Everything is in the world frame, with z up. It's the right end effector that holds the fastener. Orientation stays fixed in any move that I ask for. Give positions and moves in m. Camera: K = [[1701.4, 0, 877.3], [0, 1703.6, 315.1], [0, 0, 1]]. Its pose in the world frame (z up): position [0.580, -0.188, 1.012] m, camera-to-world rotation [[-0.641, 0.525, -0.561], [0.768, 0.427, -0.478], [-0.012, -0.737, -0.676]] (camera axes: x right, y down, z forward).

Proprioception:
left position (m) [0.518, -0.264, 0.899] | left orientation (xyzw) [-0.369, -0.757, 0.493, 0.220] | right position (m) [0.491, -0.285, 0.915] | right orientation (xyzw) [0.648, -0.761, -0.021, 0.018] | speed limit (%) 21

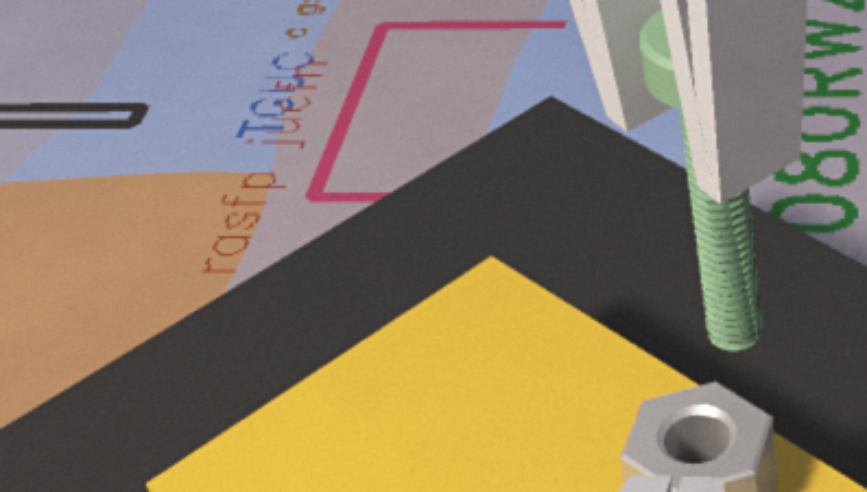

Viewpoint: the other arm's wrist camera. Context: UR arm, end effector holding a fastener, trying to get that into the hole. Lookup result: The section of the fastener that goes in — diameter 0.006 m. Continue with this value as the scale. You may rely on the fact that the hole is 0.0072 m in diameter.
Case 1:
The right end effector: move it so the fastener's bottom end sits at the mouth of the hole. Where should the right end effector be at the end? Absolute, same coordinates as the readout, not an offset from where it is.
[0.500, -0.283, 0.908]
